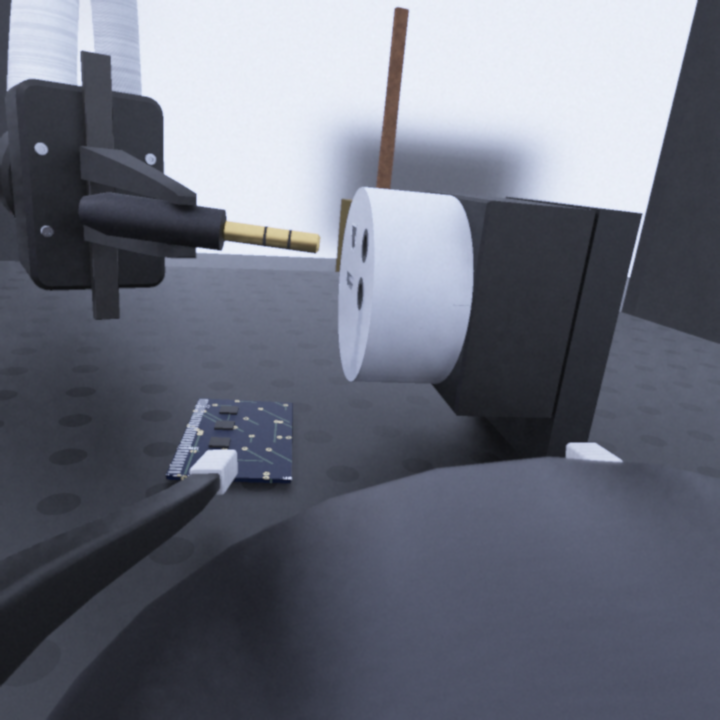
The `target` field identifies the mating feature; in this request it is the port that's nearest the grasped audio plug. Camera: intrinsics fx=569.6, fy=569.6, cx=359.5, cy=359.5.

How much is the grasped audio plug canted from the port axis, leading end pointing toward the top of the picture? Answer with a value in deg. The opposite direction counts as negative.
-4

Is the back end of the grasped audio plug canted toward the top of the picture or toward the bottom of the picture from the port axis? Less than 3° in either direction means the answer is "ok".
up

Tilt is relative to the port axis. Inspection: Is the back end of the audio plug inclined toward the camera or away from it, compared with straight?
The back end is inclined 6° away from the camera.

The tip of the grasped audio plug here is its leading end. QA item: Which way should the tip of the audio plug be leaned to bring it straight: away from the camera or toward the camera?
The tip should be leaned 6° away from the camera.

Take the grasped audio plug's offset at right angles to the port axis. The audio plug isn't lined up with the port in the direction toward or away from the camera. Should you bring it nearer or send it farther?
Farther

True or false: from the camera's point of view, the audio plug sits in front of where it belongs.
True

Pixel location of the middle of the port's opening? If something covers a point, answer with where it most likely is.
[364, 245]

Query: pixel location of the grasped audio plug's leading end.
[320, 244]

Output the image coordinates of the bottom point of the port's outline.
[364, 256]

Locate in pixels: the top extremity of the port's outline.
[365, 234]

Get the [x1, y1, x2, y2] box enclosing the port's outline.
[362, 234, 367, 256]

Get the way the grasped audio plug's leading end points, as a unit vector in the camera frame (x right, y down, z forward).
[0.99, 0.12, 0.10]

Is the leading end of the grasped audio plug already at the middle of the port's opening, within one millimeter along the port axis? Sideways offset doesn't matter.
no

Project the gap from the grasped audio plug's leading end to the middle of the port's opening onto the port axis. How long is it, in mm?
15.1 mm

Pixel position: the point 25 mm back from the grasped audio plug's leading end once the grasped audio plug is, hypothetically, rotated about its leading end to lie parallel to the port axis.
[238, 238]

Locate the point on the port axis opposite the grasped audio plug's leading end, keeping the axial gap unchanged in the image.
[318, 242]

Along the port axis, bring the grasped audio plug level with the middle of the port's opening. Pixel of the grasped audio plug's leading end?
[367, 247]
